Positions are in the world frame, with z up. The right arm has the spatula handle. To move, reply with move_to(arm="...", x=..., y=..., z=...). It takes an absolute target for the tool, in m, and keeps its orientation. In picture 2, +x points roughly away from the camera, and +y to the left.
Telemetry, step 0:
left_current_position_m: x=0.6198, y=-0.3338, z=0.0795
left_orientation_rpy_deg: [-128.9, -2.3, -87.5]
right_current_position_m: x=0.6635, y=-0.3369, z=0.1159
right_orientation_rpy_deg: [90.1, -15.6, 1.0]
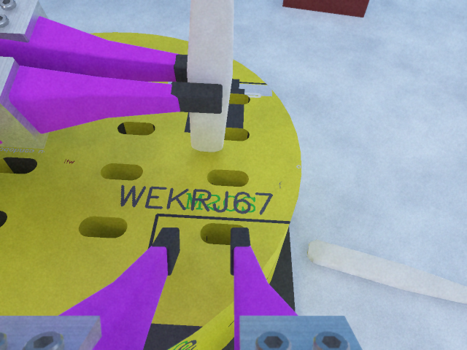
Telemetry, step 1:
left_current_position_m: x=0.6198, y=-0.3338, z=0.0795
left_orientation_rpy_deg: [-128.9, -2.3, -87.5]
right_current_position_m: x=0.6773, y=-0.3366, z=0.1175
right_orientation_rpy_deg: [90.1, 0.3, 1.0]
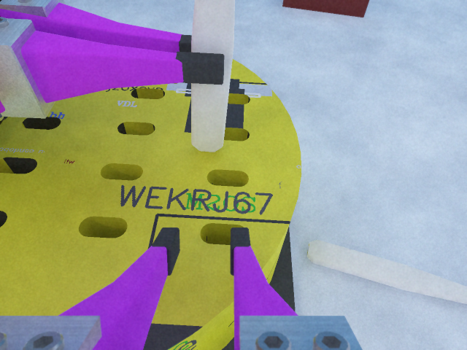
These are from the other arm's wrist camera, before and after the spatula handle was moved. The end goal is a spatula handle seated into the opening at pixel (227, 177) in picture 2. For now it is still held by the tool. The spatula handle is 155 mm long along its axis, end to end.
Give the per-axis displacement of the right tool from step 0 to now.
x=0.0138, y=0.0003, z=0.0016
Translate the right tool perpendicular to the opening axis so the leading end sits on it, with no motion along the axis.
move_to(arm="right", x=0.6597, y=-0.3481, z=0.1175)
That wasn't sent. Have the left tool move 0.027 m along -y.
move_to(arm="left", x=0.6198, y=-0.3608, z=0.0795)
